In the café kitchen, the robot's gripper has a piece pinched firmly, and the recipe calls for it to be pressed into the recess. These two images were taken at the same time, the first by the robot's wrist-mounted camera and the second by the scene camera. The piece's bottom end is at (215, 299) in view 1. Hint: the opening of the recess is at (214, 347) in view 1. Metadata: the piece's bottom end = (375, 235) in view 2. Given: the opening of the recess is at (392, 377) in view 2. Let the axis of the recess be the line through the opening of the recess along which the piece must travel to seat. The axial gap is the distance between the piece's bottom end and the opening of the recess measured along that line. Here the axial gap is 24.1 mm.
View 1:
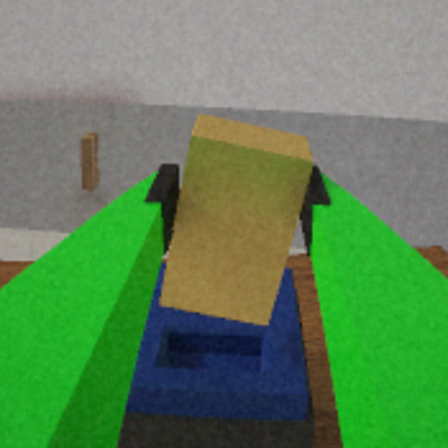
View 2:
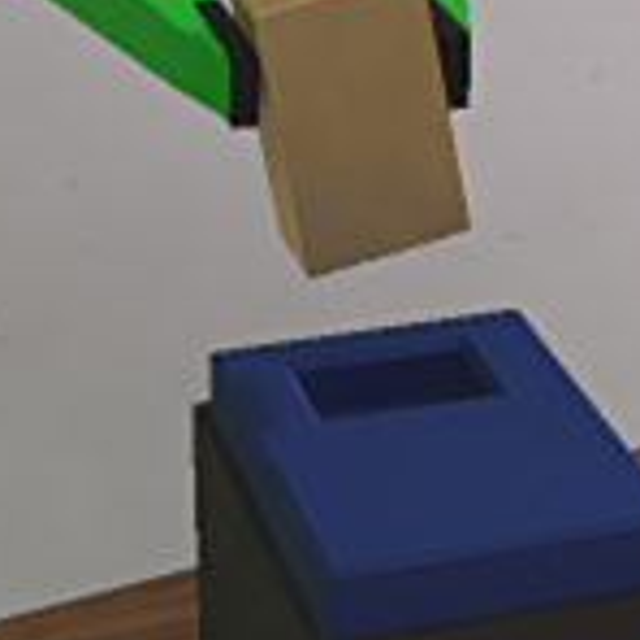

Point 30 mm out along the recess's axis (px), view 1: (215, 268)
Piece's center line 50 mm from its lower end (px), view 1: (252, 140)
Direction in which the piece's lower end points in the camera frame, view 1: [-0.22, 0.92, 0.33]
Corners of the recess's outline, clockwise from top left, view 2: (292, 363), (458, 339), (495, 390), (322, 416)
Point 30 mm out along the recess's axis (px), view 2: (390, 224)
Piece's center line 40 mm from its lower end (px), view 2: (334, 34)
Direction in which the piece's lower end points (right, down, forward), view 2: [0.19, 0.94, 0.29]
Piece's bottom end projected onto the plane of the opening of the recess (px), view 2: (377, 356)
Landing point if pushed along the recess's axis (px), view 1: (213, 363)
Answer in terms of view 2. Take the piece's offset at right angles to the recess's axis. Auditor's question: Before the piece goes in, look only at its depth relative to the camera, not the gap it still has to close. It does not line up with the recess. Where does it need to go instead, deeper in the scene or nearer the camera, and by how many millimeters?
Nearer the camera, 8.2 mm
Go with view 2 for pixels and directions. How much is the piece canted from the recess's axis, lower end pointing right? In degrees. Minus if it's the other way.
10
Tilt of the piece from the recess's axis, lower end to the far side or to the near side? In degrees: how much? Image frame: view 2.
Far side, 2°
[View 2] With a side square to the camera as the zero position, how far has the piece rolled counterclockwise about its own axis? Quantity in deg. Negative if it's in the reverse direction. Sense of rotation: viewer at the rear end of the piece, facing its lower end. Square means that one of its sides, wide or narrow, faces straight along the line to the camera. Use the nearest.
12
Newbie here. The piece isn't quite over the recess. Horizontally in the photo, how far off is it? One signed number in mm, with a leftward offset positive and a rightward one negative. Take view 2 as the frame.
+2.8 mm
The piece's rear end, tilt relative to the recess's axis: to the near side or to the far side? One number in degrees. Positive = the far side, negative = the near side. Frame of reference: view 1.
-2
